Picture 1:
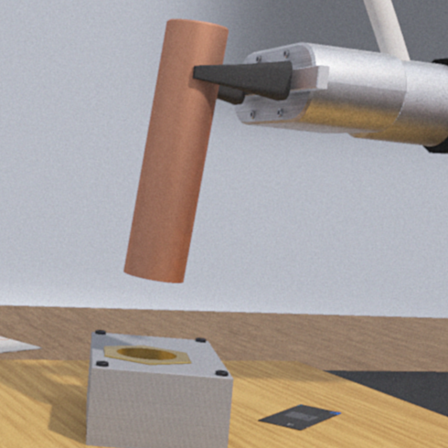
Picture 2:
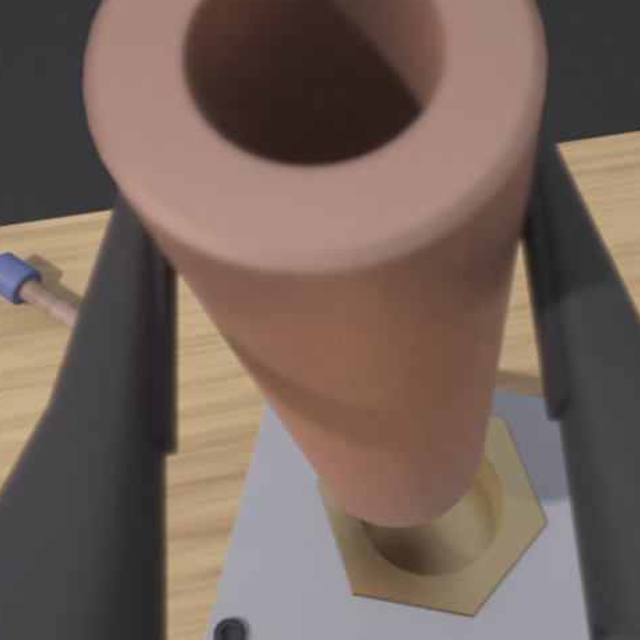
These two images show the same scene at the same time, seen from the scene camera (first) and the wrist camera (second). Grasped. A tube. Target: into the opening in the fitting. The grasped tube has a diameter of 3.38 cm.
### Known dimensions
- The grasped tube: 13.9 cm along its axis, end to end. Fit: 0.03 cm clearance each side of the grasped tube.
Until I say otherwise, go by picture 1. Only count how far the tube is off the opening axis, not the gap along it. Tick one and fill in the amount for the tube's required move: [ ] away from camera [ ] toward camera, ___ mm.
Away from camera, 8.2 mm

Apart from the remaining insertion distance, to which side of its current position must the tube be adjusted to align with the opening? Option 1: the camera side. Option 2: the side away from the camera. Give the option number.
2

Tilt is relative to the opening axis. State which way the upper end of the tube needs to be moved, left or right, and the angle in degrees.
Left, 5 degrees

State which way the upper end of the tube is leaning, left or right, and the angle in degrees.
Right, 5 degrees

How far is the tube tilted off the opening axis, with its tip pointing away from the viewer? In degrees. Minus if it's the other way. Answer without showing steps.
2

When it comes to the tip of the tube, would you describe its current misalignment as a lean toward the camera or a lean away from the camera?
Away

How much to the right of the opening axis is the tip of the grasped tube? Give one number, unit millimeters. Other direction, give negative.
0.3

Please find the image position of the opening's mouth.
(146, 353)

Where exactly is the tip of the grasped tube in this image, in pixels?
(153, 276)

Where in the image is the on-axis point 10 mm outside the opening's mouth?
(148, 336)

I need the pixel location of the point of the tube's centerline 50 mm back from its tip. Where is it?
(169, 187)

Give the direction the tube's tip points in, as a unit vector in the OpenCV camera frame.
[-0.16, 0.98, 0.10]

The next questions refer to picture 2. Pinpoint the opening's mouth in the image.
(431, 501)

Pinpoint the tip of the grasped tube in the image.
(399, 440)

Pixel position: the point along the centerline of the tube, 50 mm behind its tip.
(384, 373)

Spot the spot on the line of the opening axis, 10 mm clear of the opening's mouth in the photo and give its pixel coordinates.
(433, 491)

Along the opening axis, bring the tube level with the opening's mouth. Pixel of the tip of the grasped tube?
(397, 494)

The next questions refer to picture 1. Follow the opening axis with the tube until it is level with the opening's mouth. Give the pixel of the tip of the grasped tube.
(147, 356)

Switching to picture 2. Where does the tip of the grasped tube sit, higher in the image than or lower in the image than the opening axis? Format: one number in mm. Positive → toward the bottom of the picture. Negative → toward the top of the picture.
-1.7

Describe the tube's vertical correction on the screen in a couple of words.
Move it down
